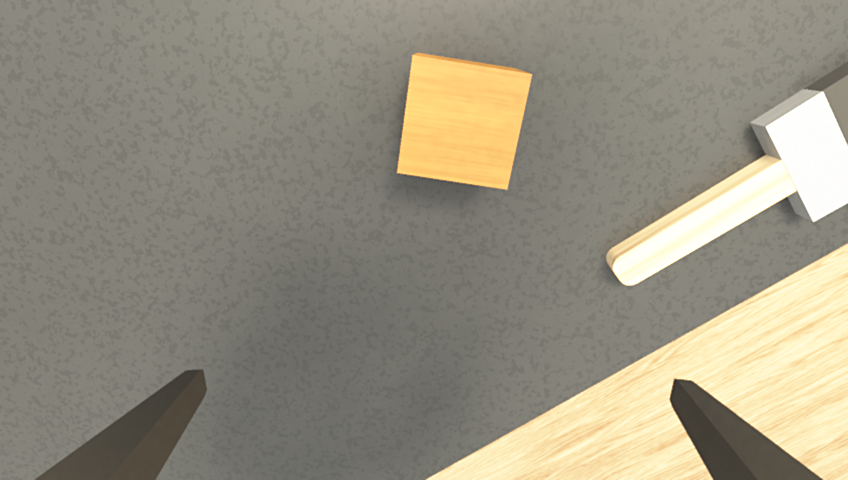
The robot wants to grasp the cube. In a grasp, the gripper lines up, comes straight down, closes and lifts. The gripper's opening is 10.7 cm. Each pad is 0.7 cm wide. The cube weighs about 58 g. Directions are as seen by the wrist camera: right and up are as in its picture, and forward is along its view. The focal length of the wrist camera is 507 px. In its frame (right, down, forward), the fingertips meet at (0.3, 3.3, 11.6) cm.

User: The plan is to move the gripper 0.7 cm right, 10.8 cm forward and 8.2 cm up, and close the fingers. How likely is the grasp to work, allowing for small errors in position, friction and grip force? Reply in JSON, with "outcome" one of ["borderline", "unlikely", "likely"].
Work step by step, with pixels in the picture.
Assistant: Open fingertips: (326, 129) and (567, 131)
Their height above the table: 2.3 cm
Way in: clear.
The fingers overlap it by 2.3 cm from their tips.
Width at the pads: 4.7 cm
Once gripped, the pads press on it about 10° from head-on.
Weight: about 58 g
Center of mass: (459, 117), 0.6 cm horizontally from the middle of where it's gripped
The pads can hold that.
Answer: {"outcome": "likely"}

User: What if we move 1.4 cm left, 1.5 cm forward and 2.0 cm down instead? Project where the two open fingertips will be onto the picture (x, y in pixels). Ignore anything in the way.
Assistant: (176, 439) and (589, 449)

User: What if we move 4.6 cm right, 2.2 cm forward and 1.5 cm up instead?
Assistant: (405, 304) and (800, 310)
